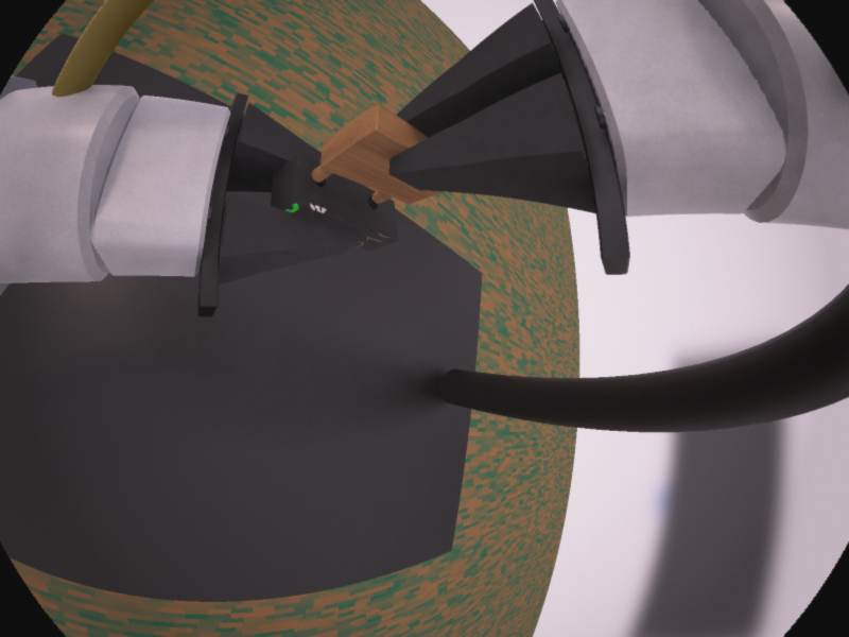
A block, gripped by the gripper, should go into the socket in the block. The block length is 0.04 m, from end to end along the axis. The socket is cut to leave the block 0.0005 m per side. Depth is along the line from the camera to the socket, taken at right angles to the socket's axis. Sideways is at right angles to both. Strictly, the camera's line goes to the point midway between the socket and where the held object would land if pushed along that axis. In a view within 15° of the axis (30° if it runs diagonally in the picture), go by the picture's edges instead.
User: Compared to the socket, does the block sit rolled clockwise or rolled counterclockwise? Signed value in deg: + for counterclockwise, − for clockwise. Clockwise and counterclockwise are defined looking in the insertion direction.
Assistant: 0
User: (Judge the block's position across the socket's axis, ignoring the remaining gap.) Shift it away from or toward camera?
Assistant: Away
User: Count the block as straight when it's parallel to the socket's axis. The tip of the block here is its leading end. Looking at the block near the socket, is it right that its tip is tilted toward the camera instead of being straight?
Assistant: No
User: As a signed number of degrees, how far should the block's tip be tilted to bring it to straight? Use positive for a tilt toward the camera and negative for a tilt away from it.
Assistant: +8°
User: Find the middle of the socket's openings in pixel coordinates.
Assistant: (349, 191)
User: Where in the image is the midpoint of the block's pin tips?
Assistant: (348, 187)
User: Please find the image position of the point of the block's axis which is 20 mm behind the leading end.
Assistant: (382, 168)
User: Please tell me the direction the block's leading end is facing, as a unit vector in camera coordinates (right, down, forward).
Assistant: [-0.79, 0.07, 0.61]
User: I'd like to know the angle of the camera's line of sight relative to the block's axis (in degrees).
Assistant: 46°
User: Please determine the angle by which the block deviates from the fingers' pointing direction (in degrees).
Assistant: 4°
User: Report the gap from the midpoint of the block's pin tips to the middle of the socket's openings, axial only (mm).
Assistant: 2.1 mm
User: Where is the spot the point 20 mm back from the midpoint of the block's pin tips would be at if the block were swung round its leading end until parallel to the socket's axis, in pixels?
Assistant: (386, 167)
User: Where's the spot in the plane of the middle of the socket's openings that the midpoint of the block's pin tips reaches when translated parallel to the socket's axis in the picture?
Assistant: (345, 189)
